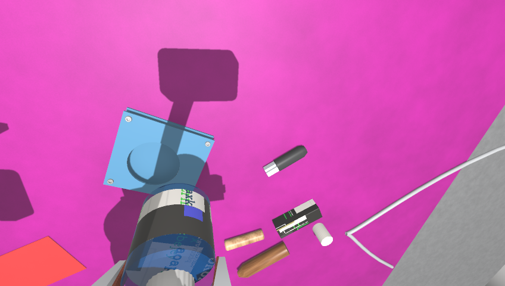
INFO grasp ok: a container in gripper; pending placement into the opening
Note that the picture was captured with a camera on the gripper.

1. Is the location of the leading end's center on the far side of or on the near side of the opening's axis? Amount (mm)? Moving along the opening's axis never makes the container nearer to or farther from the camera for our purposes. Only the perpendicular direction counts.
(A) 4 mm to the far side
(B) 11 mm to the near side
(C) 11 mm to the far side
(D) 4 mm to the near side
B
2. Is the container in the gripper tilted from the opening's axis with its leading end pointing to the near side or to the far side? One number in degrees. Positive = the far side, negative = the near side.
-2
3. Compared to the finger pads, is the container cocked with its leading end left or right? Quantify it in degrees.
Left, 12°
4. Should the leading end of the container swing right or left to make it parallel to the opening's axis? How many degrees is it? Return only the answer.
Right, 1°
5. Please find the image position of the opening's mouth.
[154, 164]
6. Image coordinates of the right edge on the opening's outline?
[179, 168]
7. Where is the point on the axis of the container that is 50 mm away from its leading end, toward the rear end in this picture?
[171, 273]
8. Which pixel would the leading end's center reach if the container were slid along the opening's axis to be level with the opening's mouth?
[182, 159]
